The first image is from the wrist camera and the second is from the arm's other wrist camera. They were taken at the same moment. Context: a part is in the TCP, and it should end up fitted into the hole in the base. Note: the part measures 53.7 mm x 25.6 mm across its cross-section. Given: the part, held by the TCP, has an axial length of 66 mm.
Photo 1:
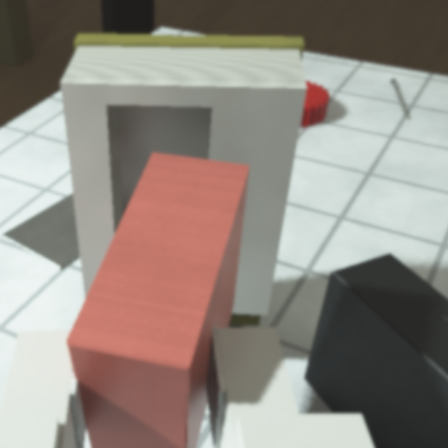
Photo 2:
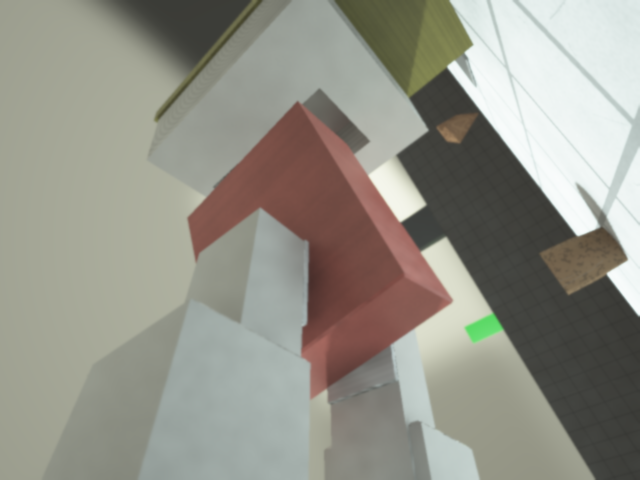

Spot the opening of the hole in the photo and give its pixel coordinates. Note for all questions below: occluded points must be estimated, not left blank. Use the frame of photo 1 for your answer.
[158, 195]

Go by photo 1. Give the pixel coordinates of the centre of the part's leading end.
[197, 235]

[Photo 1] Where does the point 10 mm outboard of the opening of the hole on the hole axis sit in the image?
[155, 213]

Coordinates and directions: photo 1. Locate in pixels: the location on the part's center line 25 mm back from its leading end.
[176, 297]

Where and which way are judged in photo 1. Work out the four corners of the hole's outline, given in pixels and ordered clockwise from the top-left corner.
[106, 104], [212, 107], [201, 270], [116, 266]

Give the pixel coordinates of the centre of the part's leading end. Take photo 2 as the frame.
[266, 179]

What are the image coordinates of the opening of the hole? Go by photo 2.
[290, 164]

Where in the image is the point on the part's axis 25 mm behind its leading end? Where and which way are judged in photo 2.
[288, 231]

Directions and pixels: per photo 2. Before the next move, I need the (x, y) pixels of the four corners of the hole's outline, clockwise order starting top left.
[212, 187], [319, 87], [370, 141], [267, 222]

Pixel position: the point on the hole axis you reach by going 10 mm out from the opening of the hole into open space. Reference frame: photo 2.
[292, 180]

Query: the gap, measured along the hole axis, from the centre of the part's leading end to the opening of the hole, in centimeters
2.16

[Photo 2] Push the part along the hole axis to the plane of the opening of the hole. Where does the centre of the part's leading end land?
[264, 144]

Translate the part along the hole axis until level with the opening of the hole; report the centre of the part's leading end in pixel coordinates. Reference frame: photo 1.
[200, 196]

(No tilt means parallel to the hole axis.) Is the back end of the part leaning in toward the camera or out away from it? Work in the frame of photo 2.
away

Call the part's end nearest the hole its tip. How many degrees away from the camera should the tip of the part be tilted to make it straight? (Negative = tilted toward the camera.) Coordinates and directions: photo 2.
3°

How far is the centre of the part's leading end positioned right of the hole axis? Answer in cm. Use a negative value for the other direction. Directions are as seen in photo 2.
-0.90

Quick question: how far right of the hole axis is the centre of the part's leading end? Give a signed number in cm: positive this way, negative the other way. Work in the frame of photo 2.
-0.90

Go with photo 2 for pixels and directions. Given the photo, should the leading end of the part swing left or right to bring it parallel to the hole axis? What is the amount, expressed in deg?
12 degrees right

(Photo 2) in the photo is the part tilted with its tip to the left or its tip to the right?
left

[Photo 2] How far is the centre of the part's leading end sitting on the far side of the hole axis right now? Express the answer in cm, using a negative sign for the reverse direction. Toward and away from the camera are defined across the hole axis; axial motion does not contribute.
-1.01
